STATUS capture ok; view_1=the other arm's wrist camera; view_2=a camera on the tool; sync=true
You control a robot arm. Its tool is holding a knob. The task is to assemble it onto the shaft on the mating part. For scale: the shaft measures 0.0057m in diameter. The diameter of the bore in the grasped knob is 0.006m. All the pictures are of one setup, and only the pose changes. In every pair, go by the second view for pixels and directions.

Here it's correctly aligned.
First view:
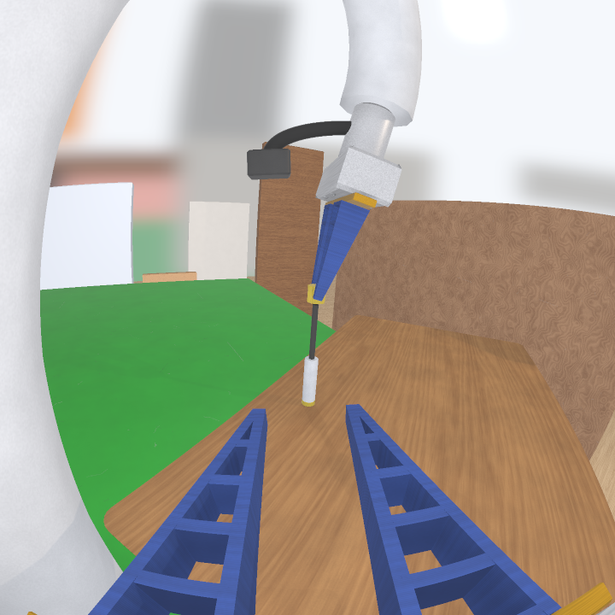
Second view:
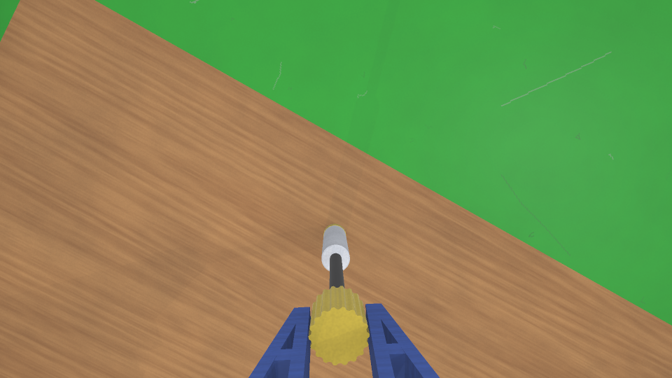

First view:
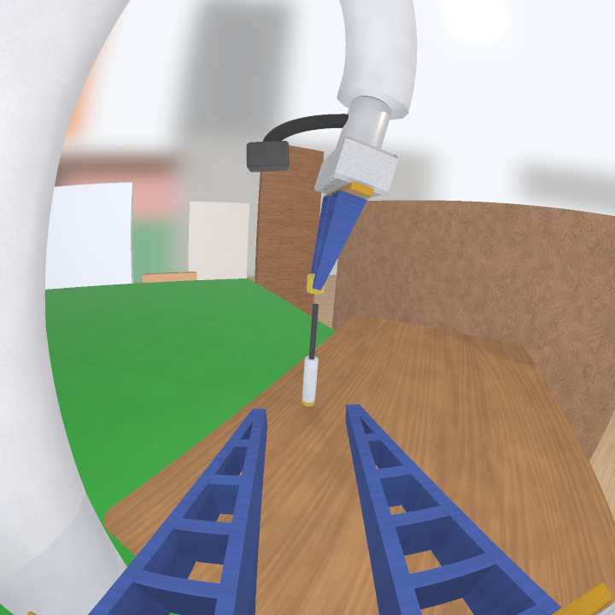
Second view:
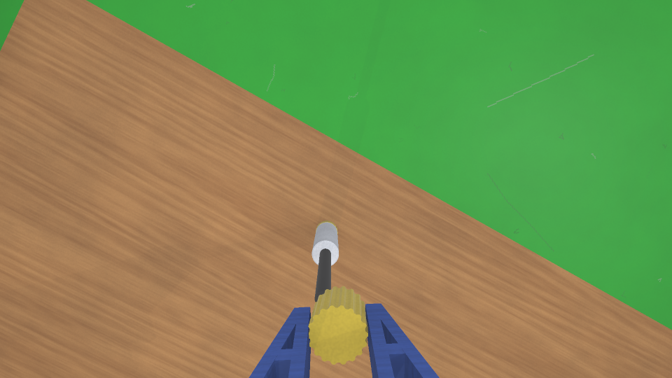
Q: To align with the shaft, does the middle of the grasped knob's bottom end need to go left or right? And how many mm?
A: 5.7 mm left

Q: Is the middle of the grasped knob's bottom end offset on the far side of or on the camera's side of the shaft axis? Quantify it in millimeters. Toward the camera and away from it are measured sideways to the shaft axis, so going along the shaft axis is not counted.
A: 0.5 mm to the camera's side

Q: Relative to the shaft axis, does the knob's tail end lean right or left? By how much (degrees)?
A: 4° left

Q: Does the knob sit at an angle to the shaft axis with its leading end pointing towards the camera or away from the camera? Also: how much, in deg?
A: 2° away
